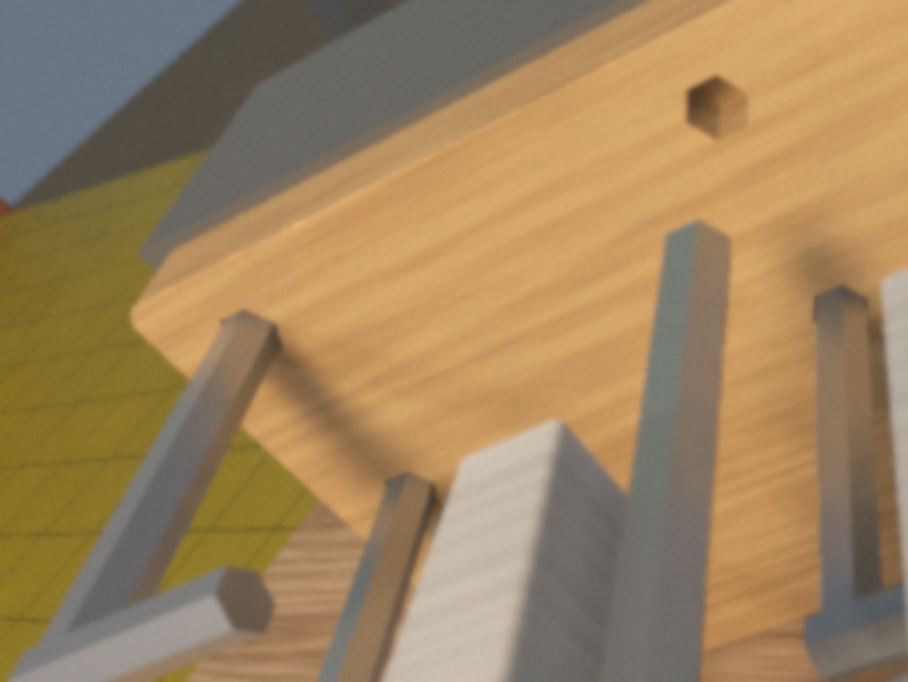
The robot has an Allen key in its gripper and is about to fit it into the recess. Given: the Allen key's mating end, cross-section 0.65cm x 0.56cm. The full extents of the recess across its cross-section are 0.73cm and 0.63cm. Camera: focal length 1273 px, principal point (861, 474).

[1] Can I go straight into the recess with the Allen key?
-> Yes. It's lined up and straight, so push it straight in.

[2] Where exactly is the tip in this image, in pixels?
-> (699, 248)

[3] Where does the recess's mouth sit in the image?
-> (716, 108)

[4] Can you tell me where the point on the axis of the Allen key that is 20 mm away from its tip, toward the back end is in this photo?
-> (683, 391)

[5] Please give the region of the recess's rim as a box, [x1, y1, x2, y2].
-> [685, 76, 747, 138]

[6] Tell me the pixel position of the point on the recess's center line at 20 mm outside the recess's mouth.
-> (705, 208)

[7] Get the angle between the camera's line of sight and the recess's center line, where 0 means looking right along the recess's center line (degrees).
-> 27

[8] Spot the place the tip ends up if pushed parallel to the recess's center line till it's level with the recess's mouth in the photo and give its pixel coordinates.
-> (714, 109)
